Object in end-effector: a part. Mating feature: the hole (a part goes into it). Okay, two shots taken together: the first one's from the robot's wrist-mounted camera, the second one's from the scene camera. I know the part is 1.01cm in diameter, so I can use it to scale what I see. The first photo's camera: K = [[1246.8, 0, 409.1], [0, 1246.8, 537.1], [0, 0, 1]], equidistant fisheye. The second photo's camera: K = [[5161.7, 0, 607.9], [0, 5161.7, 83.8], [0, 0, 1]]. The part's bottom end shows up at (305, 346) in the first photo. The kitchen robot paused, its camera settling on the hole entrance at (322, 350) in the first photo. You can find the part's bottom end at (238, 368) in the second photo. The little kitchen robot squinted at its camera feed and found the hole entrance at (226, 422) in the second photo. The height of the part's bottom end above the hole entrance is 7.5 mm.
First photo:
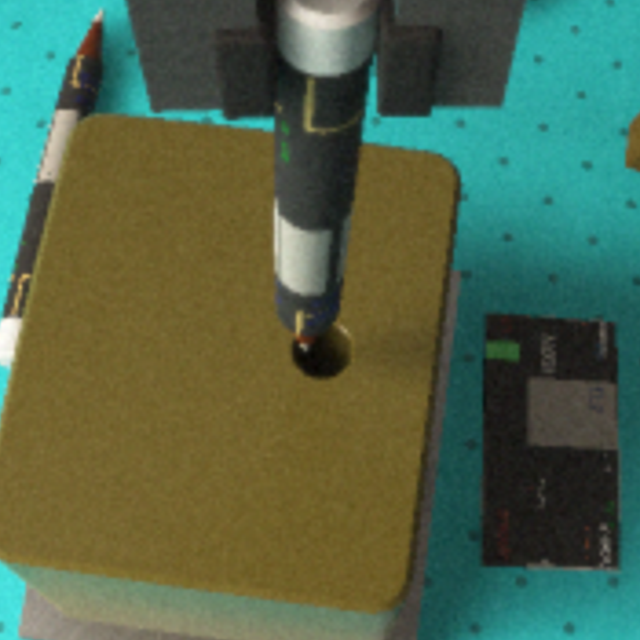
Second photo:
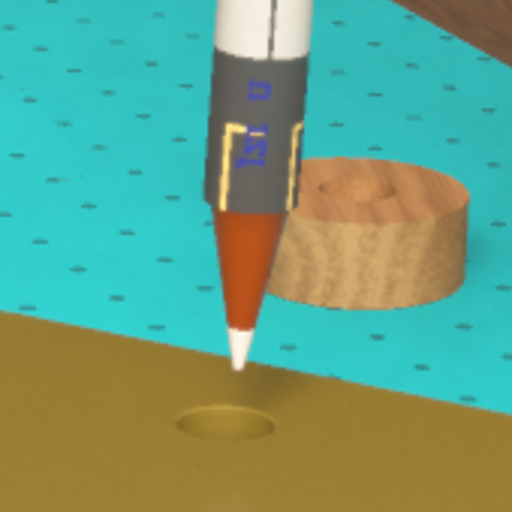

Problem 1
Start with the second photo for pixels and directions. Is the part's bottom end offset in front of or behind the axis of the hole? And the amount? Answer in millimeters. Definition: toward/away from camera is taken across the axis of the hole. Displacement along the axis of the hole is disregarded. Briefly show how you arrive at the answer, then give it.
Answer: The second photo: leading end at (238, 368), hole at (226, 422)
The first photo: leading end at (305, 346), hole at (322, 350)
Let g be the gap along the axis, d the offset away from the second photo's camera, and s the offset to the right in the second photo
s ≈ 1.0 mm
In the second photo it looks 5.9 mm out along the axis: 0.94 g + 0.34 d = 5.9
In the first photo it looks -2.9 mm across the axis (right is positive): 0.94 d + 0.35 s = -2.9
Solving: g = 7.5 mm, d = -3.5 mm
Final answer: In front, 3.5 mm
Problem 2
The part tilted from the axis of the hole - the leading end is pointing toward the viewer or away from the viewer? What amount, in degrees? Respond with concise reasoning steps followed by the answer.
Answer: If it were straight, the part would be seen about 71° from end-on
It's seen about 72° from end-on
Its tail end leans 72 - 71 = 1° away from the viewer, so its leading end points toward the viewer
Final answer: Toward, 1°
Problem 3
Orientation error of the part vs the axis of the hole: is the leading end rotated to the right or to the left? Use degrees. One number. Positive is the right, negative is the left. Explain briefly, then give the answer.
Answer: Leading end at (238, 368)
30 mm back along its center line: (258, 98)
If it were straight, that would be at (249, 98)
The difference has a component of 8.2 px to the right
At about 9.51 px/mm, that's 8.2 / 9.51 = 0.9 mm
Its tail end leans asin(0.9 / 30) = 2° that way, so its leading end points to the left
Final answer: -2
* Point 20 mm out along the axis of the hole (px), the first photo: (323, 306)
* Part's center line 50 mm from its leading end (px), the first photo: (313, 220)
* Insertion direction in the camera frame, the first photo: [-0.08, 0.21, 0.97]
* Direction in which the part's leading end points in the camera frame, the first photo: [-0.10, 0.19, 0.98]
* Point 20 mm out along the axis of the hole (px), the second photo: (233, 246)
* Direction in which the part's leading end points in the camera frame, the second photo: [-0.09, 0.96, 0.26]
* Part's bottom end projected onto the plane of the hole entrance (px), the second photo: (235, 434)
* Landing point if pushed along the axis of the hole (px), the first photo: (305, 361)
